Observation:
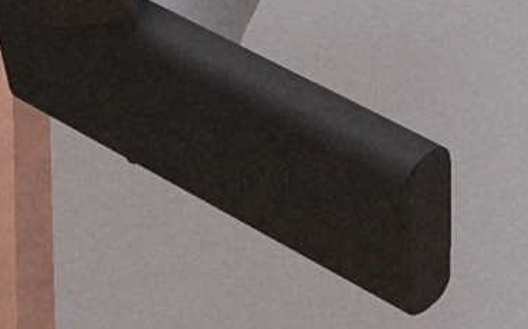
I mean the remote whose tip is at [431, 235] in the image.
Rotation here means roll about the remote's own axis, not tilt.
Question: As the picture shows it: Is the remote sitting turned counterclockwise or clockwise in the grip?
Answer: clockwise

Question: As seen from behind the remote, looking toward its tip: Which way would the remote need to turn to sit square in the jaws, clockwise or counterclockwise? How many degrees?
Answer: clockwise, 17.9°

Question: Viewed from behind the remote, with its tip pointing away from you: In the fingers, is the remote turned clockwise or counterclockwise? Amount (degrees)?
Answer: counterclockwise, 17.9°
